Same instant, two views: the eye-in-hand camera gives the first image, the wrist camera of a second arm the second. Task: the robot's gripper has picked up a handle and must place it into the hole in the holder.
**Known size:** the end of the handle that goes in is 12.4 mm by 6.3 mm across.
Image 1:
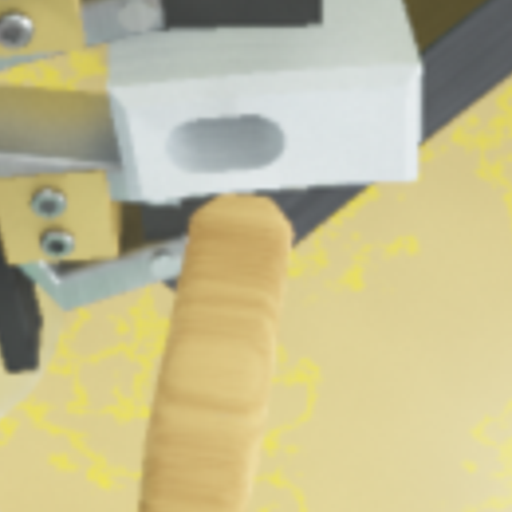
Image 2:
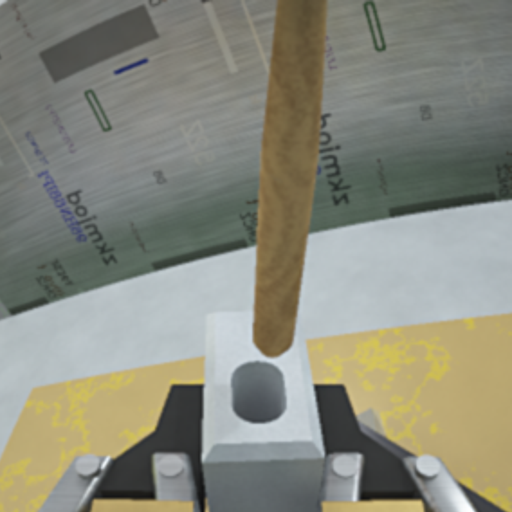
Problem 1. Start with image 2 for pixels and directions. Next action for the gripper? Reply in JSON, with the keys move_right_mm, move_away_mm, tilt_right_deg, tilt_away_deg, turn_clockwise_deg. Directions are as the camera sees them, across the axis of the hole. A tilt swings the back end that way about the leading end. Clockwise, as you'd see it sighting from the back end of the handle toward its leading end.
{"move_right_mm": -2.2, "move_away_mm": -1.9, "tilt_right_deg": -2, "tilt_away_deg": 10, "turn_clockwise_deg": -6}
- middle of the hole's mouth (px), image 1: (225, 144)
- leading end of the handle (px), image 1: (245, 205)
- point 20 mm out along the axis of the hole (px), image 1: (234, 252)
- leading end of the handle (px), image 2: (272, 340)
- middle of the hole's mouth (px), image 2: (258, 390)
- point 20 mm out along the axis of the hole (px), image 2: (258, 293)
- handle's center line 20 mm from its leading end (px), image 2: (281, 244)
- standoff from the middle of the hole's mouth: 9.5 mm
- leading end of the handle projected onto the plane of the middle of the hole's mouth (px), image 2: (271, 382)
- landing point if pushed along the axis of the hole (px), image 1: (240, 157)

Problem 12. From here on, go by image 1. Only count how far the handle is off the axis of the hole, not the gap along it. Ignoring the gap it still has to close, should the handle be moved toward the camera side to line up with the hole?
Yes
